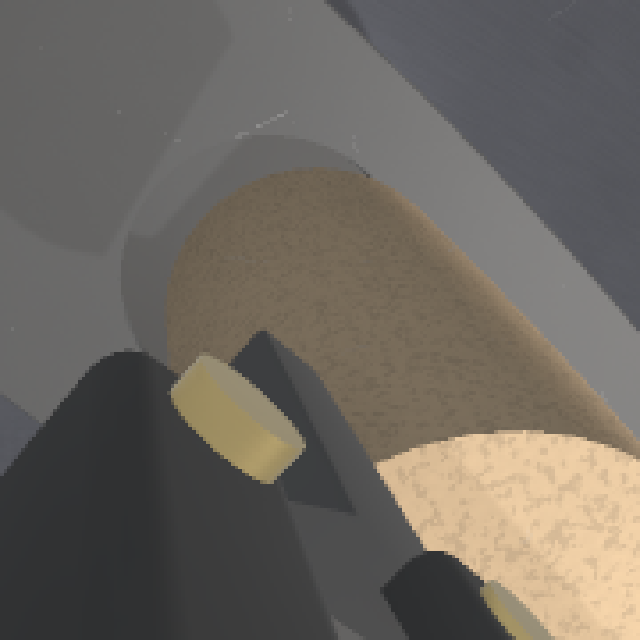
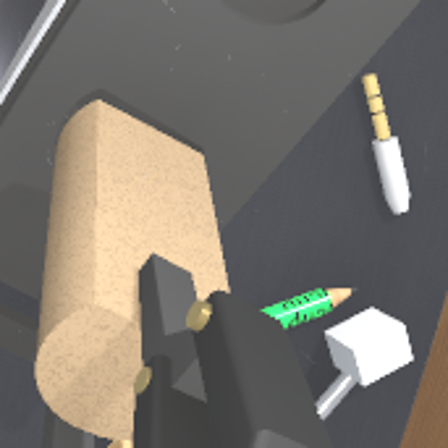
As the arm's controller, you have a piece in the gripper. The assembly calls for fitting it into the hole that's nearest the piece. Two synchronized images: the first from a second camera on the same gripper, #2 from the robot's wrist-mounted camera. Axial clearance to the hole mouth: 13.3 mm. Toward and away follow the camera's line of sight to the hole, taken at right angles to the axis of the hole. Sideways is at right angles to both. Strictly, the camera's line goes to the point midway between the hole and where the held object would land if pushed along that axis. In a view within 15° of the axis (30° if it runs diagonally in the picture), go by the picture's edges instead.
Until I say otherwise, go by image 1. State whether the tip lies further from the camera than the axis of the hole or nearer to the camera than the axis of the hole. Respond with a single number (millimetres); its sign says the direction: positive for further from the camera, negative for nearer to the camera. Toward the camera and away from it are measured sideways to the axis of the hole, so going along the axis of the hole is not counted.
4
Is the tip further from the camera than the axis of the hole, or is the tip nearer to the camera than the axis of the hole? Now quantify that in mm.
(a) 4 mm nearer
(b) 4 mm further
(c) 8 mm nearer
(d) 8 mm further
b
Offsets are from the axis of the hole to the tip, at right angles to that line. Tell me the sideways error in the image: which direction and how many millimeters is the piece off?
Right, 3 mm
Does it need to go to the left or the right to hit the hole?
left
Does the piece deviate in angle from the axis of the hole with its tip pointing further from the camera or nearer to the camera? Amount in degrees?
1.8° nearer
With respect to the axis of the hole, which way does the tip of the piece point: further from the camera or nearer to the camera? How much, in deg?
1.8° nearer
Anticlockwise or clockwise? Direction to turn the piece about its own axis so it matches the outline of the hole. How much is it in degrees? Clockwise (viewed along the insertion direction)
1.3° clockwise
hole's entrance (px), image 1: (267, 279)
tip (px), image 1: (313, 312)
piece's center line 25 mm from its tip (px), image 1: (345, 379)
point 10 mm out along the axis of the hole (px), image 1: (277, 296)
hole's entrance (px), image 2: (129, 151)
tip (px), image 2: (129, 159)
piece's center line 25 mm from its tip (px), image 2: (131, 209)
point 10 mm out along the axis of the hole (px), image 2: (127, 168)
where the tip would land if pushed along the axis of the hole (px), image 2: (131, 137)
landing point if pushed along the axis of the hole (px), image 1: (297, 288)
